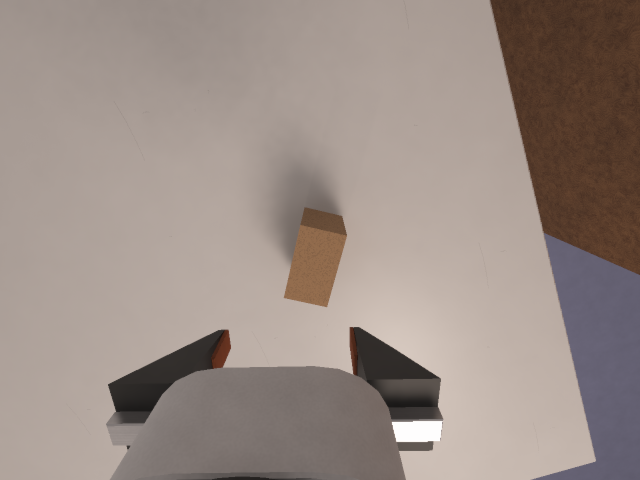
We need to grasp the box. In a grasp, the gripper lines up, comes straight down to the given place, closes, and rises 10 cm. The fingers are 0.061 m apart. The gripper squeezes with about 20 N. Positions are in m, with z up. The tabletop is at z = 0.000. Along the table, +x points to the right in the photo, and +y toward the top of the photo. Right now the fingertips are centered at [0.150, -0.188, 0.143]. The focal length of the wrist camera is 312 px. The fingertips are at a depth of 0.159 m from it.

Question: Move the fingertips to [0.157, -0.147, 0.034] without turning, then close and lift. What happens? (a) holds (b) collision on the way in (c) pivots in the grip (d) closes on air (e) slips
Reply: e

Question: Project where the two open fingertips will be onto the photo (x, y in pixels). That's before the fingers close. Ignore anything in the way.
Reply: [272, 210] and [349, 208]

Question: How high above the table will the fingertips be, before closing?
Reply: 0.034 m
